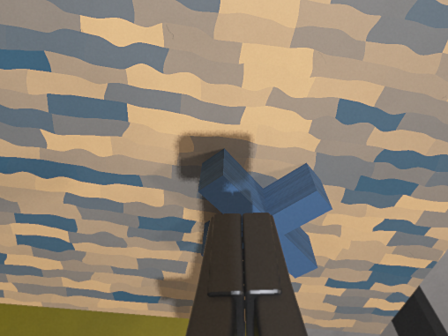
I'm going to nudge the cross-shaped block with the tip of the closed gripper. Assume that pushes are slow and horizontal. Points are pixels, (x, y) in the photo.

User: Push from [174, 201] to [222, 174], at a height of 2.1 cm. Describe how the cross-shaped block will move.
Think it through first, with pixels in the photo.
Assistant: In the photo, it goes mostly right.
The center of mass is at [261, 217]. Projected to the push's height, it's at [262, 225].
The push's line passes above the center of mass.
Pushing right, above the center of mass, turns it clockwise.
Answer: It slides, and turns clockwise by about 25° (seen from above).
